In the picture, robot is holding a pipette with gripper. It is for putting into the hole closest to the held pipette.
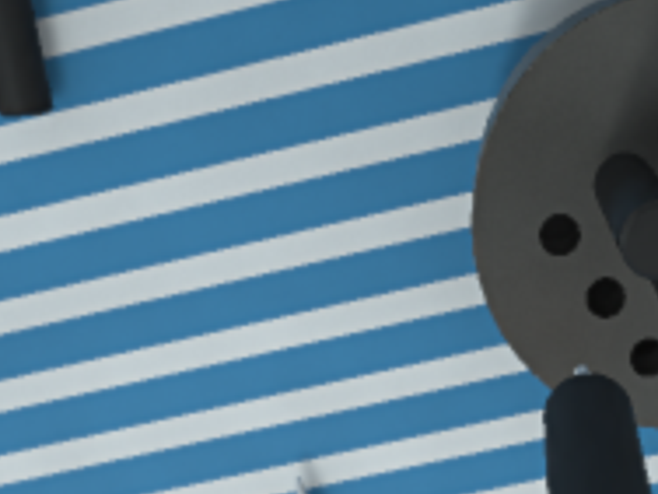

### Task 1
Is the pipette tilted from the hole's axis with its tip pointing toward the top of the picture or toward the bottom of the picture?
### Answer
up
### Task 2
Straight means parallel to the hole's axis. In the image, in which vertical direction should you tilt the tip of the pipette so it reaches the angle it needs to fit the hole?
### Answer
Down
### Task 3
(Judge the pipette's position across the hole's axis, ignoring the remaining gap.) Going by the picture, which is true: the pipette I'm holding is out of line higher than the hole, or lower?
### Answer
lower
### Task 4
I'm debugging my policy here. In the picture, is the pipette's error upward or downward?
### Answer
Downward
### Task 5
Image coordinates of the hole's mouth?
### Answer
(559, 235)
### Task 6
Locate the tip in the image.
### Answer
(581, 369)
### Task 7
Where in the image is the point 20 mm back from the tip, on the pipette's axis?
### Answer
(588, 420)
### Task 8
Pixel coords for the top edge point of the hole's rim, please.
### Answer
(560, 213)
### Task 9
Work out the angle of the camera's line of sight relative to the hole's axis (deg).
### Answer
10
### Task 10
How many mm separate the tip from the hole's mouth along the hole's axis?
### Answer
Can't tell exactly from nearly end-on: roughly 62 to 89 mm. A look from the side would settle it.
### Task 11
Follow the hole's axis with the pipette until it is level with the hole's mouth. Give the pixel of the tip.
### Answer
(558, 258)
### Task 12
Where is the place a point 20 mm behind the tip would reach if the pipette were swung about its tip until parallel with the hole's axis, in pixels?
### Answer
(590, 411)
